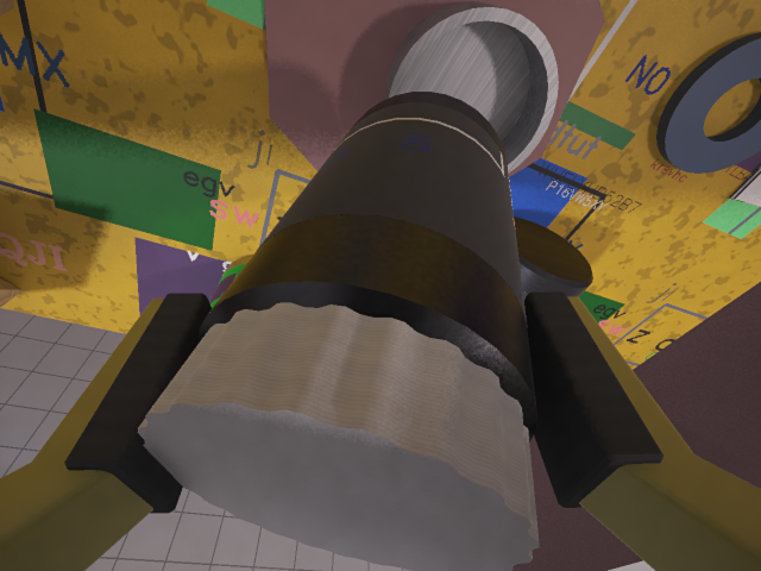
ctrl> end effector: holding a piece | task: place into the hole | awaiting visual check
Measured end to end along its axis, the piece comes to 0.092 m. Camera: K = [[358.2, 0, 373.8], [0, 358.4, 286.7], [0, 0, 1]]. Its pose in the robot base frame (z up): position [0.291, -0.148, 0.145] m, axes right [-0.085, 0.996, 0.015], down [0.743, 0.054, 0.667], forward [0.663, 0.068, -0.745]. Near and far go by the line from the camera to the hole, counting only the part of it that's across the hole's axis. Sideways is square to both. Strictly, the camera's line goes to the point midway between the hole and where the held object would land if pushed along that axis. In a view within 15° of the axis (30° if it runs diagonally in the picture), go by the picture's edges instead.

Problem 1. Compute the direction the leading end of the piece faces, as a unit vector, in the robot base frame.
[-0.03, 0.23, -0.97]

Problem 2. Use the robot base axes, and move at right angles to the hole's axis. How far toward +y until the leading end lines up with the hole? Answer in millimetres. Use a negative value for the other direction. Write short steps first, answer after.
Move to the right ≈ 23.0 mm, along [-0.58, 0.81, 0.00]
Move away from the viewer ≈ 1.6 mm, along [0.81, 0.58, 0.00]
y: 23.0 × 0.81 + 1.6 × 0.58 = 19.6 mm
Answer: +19.6

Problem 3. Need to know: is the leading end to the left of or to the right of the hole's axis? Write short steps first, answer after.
Leading end at (420, 180), hole at (470, 112)
Gap along the axis ≈ 31.5 mm
Pushed straight in, it lands at (410, 142)
Its miss has a component of 67.2 px to the left
Scale that way ≈ 2.92 px/mm
Offset = 67.2 / 2.92 = 23.0 mm
Answer: left

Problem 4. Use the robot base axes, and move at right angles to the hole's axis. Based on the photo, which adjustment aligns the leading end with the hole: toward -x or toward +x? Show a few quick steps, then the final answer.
Move to the right ≈ 23.0 mm, along [-0.58, 0.81, 0.00]
Move away from the viewer ≈ 1.6 mm, along [0.81, 0.58, 0.00]
x: 23.0 × -0.58 + 1.6 × 0.81 = -12.0 mm
Answer: -x

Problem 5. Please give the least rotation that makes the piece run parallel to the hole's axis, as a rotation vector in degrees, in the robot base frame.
[-13, -2, 0]
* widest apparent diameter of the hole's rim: 171 px
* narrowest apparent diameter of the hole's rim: 140 px
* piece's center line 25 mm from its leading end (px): (407, 223)
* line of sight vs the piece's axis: 26°
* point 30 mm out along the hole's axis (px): (492, 144)
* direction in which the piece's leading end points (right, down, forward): [0.22, -0.66, 0.72]
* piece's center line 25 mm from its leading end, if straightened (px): (430, 223)
